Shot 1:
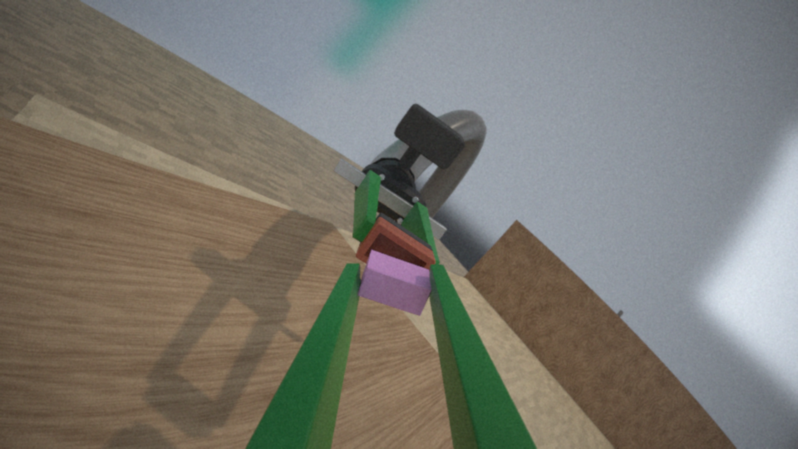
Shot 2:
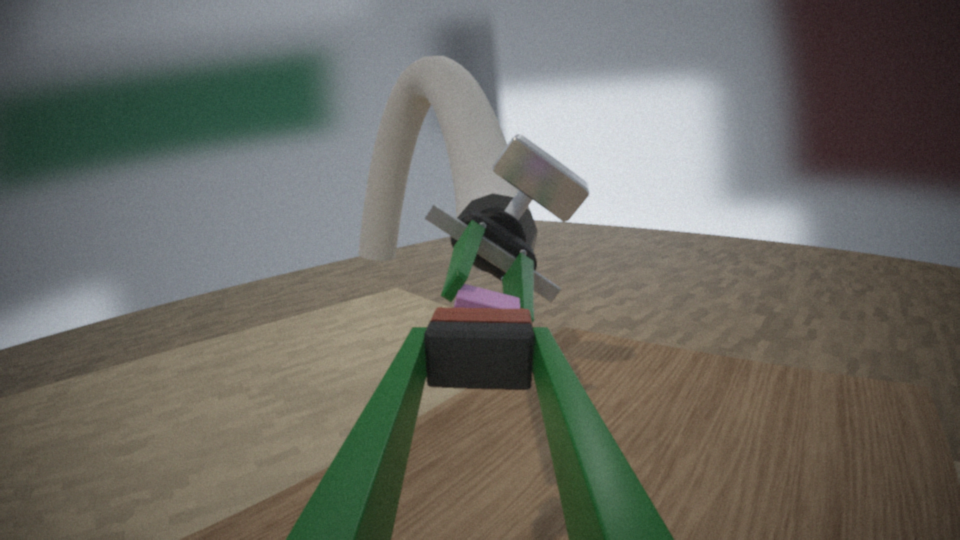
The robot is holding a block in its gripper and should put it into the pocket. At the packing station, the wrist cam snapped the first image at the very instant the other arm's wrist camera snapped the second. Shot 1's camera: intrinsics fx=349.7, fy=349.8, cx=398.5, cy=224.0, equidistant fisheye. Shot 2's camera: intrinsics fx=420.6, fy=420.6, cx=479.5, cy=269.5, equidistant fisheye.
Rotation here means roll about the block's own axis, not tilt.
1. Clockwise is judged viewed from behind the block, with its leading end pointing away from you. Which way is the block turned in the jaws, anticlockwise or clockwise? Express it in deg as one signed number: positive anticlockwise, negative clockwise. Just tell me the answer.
-19
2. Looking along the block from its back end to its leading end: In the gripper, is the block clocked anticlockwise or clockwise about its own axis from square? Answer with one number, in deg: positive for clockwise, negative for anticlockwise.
19
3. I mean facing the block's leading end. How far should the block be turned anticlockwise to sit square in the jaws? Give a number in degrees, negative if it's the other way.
-19
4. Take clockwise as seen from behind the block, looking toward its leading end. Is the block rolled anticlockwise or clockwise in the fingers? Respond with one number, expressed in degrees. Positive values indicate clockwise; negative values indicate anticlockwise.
19
